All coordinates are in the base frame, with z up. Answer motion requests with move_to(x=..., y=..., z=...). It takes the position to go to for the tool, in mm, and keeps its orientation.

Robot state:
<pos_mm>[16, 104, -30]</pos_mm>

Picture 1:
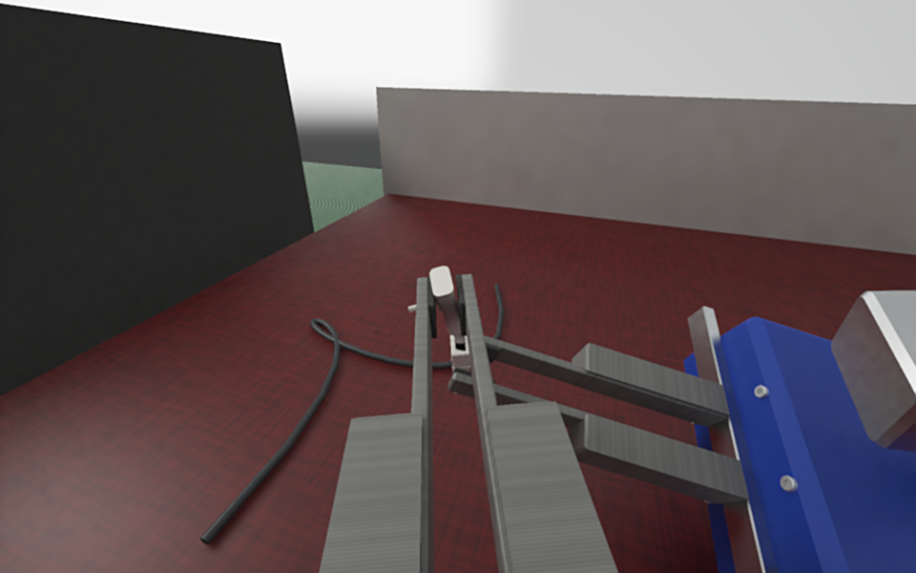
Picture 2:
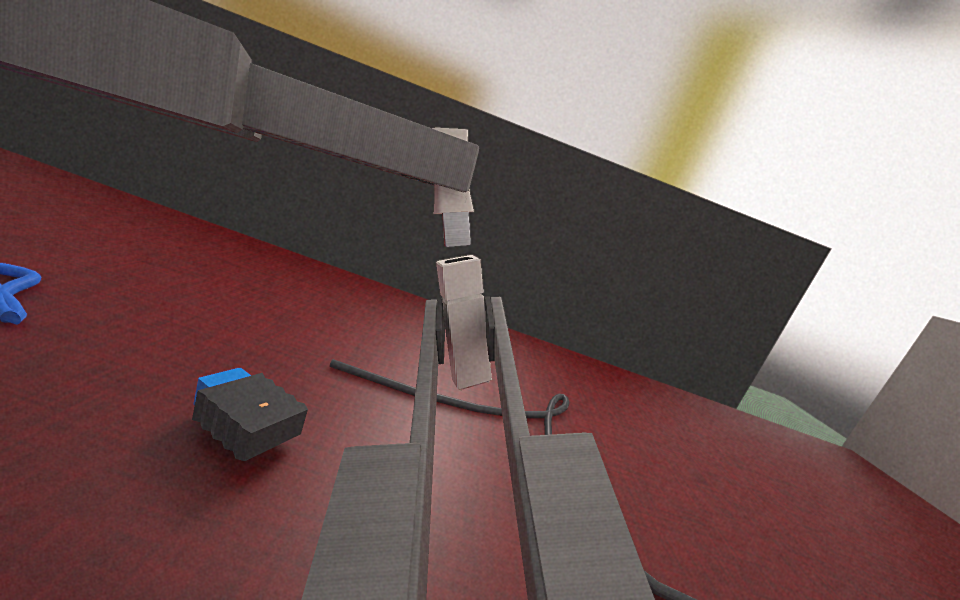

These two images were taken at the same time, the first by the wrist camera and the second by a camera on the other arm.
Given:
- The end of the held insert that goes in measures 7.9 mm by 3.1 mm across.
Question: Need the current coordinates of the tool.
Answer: [16, 104, -30]
